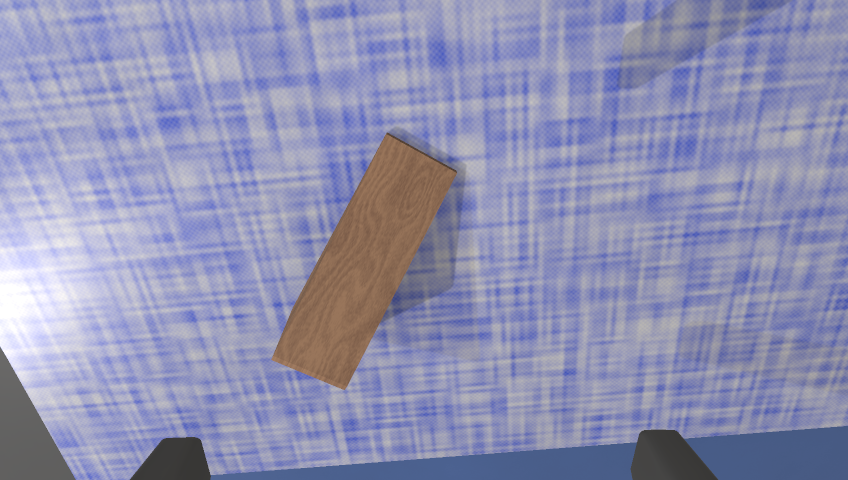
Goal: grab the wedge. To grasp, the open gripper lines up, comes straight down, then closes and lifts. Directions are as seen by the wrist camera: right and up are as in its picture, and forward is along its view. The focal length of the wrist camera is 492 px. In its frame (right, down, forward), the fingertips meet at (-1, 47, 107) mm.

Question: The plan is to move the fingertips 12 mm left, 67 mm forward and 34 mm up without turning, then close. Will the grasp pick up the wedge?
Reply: No.

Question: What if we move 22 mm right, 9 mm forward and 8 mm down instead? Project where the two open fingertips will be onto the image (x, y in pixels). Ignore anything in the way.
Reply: (317, 473) and (710, 466)

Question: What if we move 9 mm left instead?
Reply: (162, 458) and (591, 451)
